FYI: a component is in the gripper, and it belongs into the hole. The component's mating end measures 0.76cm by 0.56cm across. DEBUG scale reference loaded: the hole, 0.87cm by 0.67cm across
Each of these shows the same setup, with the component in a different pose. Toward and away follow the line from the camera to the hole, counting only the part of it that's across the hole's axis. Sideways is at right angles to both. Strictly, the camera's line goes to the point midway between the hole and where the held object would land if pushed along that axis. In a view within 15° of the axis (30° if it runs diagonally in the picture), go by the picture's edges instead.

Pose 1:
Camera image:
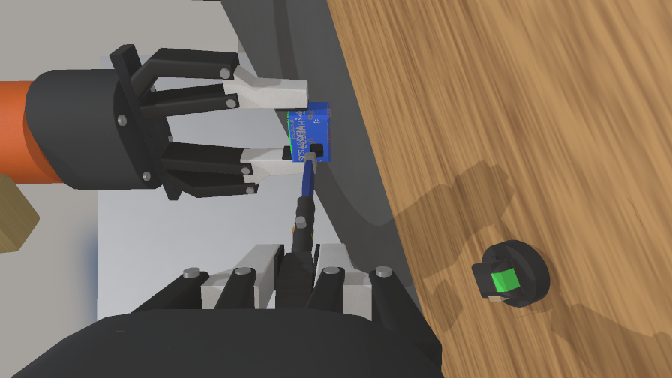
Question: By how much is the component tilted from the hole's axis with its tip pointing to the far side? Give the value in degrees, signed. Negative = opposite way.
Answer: -1
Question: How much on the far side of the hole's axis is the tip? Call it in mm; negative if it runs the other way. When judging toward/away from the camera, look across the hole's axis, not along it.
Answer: 3.9
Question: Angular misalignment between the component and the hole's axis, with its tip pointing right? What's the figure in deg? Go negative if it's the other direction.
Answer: 0
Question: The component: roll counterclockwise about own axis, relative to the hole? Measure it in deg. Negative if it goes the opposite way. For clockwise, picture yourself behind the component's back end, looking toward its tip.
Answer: 5
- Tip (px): (311, 157)
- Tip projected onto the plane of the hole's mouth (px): (311, 156)

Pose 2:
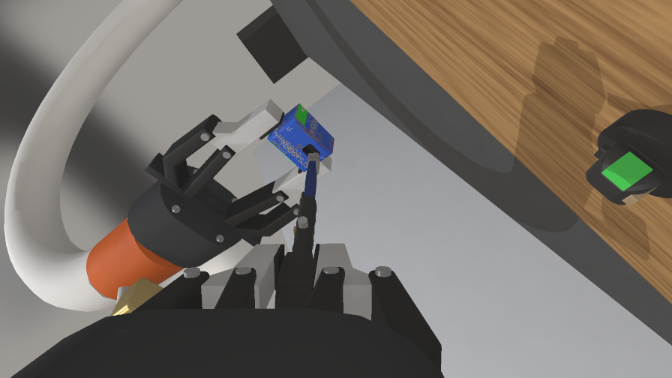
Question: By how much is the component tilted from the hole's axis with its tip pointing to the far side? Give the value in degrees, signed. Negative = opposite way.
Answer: 0
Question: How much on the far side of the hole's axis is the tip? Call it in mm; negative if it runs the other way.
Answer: 1.6
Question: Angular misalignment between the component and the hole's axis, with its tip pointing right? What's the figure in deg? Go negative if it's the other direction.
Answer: -2
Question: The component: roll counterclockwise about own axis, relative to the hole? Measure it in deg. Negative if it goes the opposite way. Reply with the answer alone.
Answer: -38
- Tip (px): (314, 158)
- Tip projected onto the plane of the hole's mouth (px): (314, 155)

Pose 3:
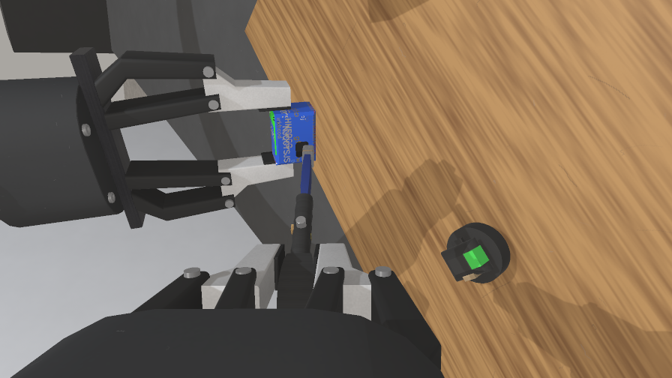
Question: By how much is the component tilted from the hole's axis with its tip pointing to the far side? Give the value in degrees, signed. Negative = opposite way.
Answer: -6
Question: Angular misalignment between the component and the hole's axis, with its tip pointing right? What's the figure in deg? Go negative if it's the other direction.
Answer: 19
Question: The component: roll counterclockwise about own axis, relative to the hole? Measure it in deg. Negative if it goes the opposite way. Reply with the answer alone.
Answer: 4
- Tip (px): (308, 150)
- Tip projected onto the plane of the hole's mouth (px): (307, 148)
